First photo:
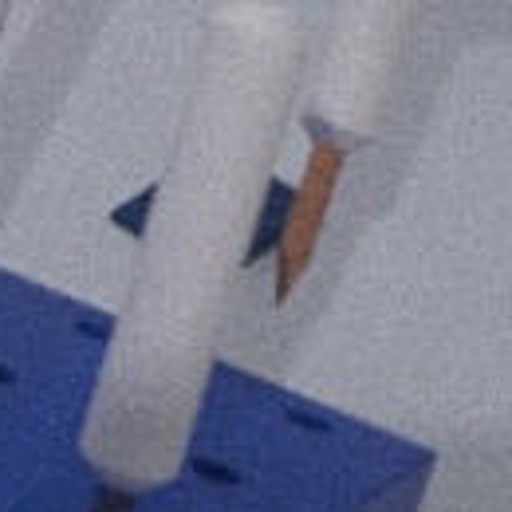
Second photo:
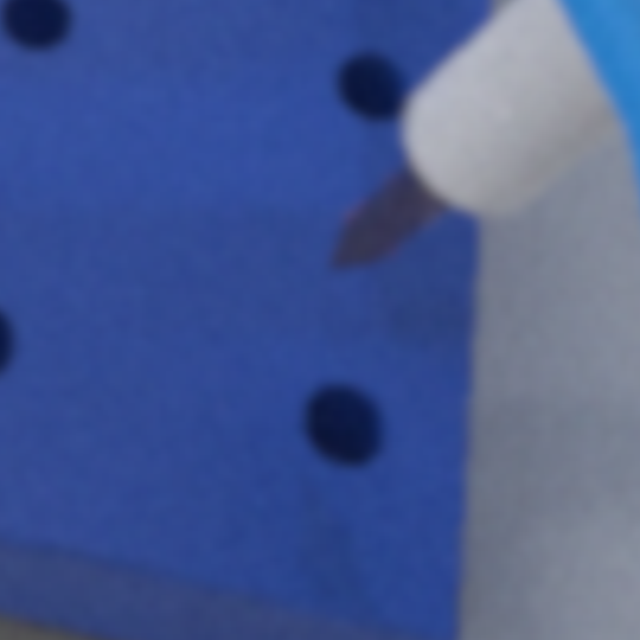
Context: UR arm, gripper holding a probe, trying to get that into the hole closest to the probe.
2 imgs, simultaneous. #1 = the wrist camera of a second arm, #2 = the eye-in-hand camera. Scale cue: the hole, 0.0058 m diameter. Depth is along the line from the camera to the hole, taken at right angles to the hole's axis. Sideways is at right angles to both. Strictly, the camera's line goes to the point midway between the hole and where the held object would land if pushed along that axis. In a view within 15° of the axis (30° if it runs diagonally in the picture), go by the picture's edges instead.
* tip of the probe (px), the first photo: (277, 306)
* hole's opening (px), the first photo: (307, 421)
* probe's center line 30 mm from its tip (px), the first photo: (368, 33)
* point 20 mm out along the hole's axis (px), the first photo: (365, 247)
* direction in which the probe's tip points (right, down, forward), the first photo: [-0.32, 0.95, 0.03]
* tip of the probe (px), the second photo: (332, 266)
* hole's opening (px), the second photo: (344, 424)
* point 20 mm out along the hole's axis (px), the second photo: (407, 320)
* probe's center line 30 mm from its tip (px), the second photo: (561, 68)
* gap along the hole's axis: 1.1 cm
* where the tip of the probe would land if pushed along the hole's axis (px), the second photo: (301, 327)
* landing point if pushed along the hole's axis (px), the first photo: (245, 405)

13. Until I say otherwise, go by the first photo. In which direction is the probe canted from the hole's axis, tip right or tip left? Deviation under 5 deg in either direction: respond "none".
none

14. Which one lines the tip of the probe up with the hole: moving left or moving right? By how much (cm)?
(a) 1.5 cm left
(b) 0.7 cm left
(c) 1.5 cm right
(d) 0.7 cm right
d

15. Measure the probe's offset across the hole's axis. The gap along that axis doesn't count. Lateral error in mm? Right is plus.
-7 mm

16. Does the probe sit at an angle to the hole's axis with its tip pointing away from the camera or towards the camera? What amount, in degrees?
towards, 14 deg

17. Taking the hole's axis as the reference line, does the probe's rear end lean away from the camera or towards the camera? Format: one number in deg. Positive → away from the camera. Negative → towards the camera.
14

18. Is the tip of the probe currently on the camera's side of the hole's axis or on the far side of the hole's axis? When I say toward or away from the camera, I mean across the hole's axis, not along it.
camera's side
